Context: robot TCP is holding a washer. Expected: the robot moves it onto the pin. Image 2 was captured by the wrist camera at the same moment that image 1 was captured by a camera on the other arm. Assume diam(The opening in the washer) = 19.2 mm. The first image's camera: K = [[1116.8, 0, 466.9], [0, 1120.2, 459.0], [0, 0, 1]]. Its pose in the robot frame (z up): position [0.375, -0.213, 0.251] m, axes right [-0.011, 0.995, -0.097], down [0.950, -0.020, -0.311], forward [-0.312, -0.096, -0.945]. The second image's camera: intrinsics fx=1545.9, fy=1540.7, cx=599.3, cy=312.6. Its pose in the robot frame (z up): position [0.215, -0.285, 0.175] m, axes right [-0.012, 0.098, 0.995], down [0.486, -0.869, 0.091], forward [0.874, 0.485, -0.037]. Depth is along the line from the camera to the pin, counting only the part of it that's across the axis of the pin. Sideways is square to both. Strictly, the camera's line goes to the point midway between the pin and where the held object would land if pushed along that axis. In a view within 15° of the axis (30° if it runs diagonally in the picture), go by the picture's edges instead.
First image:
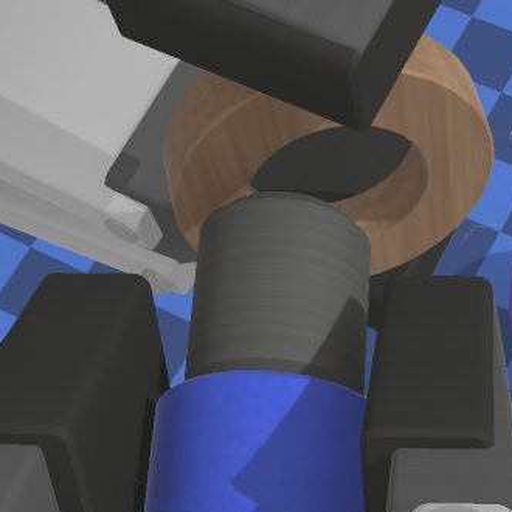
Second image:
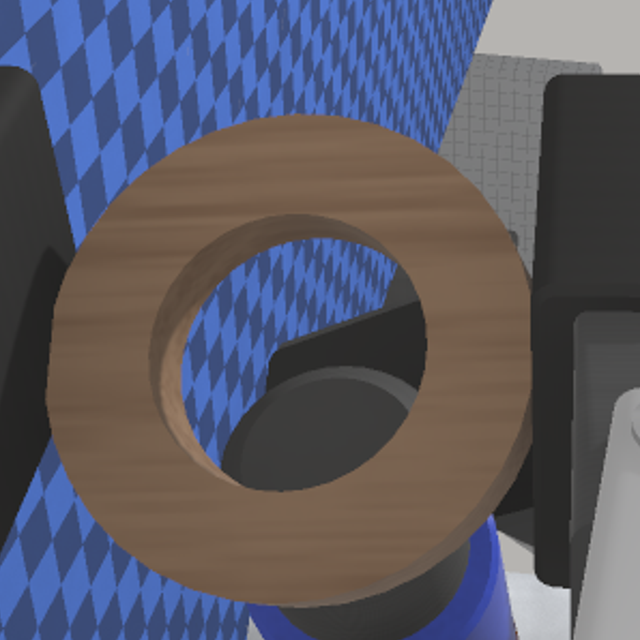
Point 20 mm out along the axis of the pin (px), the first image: (299, 63)
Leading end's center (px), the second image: (312, 367)

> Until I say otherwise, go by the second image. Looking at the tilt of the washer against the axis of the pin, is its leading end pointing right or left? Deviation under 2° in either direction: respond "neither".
Right

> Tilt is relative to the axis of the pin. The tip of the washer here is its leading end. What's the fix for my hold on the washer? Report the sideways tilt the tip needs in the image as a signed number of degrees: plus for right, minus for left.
-11°
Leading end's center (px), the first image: (338, 191)
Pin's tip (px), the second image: (331, 458)
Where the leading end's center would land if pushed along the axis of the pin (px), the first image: (336, 232)
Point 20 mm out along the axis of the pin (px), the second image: (279, 325)
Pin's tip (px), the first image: (287, 227)

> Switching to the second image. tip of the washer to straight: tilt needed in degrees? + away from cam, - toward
-13°
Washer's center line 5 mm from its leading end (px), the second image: (291, 353)

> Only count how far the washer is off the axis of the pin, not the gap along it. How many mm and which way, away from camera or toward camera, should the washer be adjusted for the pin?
4.9 mm toward the camera.

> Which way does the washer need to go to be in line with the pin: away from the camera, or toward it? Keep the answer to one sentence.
It needs to go toward the camera.
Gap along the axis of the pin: 4.9 mm
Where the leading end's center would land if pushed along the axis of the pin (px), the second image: (323, 397)
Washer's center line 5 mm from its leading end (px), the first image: (328, 154)
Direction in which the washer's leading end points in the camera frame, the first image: [0.26, 0.88, -0.40]

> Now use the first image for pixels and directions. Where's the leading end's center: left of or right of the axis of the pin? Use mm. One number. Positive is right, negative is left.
5.0

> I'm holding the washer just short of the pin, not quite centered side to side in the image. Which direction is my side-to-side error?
Rightward.

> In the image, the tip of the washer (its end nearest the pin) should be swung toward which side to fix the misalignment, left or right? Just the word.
left
